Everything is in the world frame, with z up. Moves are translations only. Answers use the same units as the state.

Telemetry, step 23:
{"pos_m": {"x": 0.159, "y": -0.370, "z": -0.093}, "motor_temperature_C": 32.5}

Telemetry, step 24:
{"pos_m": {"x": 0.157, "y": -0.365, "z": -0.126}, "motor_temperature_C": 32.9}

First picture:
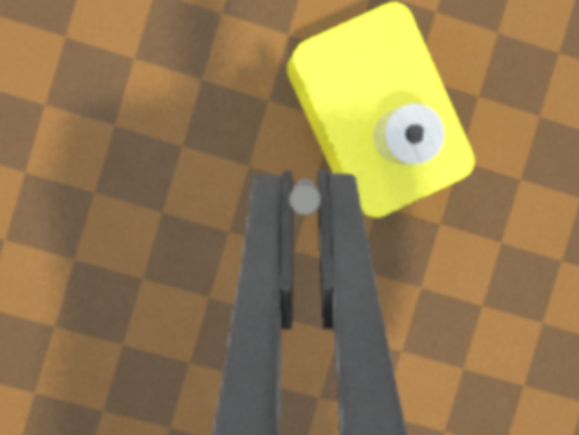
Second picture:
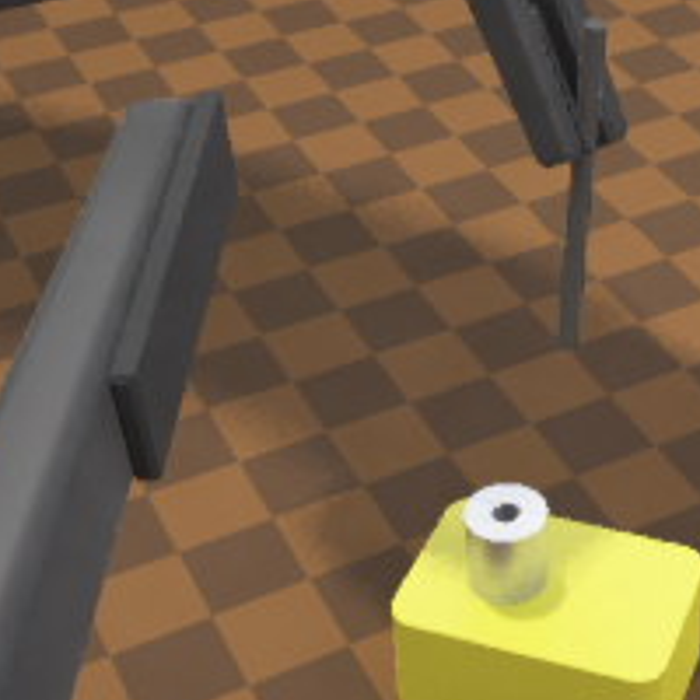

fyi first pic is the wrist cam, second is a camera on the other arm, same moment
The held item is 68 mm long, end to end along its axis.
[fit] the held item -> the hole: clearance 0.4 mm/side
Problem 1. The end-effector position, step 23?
{"x": 0.159, "y": -0.370, "z": -0.093}
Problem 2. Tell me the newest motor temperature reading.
32.9 C
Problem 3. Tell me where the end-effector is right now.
{"x": 0.157, "y": -0.365, "z": -0.126}
